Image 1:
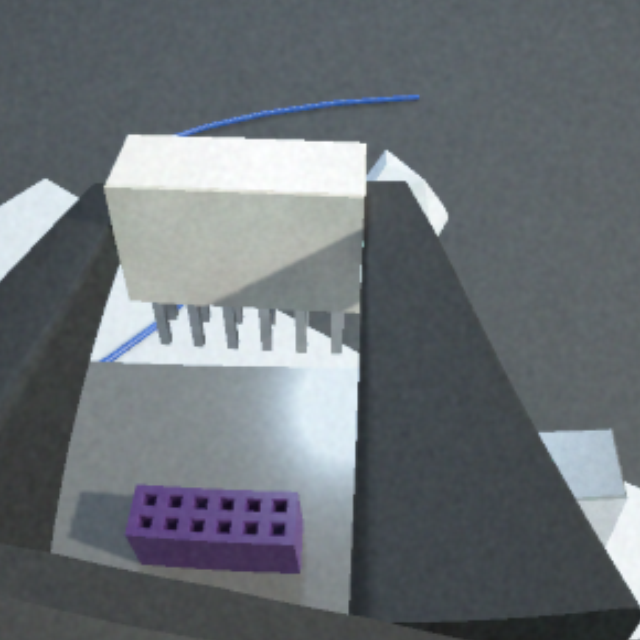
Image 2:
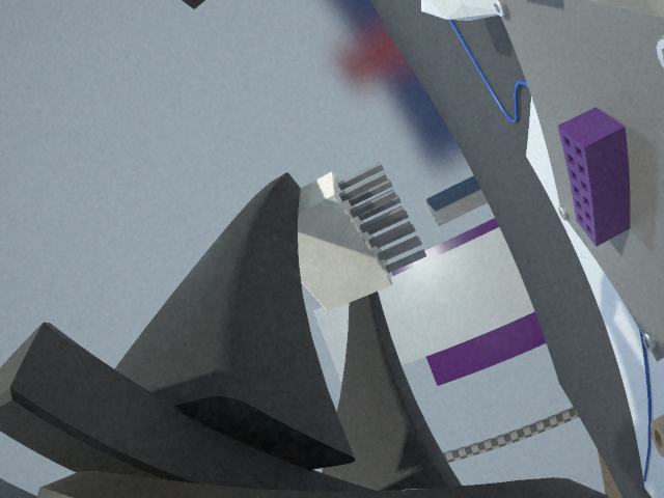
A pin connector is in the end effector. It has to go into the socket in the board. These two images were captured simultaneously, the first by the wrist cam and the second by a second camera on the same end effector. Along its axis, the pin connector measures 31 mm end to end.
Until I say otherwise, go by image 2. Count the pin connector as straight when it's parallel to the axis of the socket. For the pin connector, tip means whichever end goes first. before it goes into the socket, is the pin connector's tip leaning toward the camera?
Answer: no
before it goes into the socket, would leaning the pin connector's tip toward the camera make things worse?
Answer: no
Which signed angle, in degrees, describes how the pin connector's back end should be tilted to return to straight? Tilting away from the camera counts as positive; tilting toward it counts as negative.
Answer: +4°
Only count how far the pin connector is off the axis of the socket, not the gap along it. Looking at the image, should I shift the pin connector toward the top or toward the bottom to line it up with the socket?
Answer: Shift it toward the bottom of the image.
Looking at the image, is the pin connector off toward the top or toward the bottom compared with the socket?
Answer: It's off toward the top of the image.
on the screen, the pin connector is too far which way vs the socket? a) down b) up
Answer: b
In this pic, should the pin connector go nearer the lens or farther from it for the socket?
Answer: Farther
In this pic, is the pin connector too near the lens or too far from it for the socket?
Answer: Too near
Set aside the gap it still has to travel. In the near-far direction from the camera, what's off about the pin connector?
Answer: It's too near the camera.
